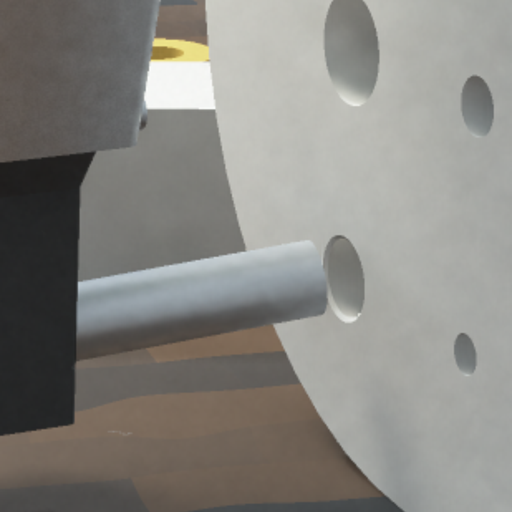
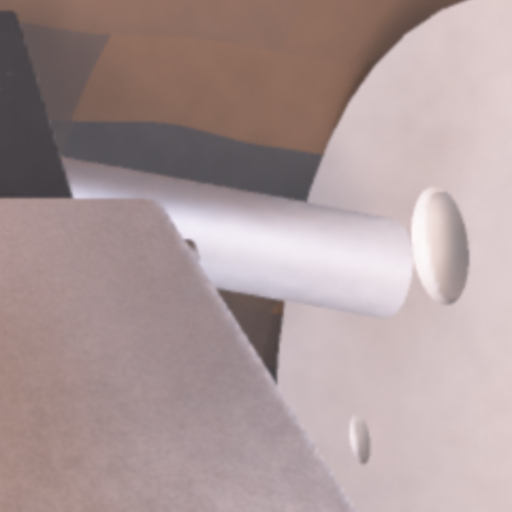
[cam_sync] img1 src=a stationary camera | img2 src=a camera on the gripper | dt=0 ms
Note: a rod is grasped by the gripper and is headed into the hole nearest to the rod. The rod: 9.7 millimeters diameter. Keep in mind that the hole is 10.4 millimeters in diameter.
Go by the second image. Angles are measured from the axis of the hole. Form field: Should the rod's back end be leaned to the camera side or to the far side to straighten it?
The back end should be leaned 2° to the far side.

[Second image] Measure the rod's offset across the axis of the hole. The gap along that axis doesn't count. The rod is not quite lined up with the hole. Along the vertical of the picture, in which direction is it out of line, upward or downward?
Downward

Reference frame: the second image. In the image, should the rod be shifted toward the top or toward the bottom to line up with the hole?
Toward the top

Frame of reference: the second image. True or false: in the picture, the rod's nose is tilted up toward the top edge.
False

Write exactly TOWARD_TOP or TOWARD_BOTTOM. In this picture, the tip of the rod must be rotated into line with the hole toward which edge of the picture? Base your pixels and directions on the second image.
TOWARD_TOP

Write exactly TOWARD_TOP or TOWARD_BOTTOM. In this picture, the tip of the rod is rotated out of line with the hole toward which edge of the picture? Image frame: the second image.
TOWARD_BOTTOM
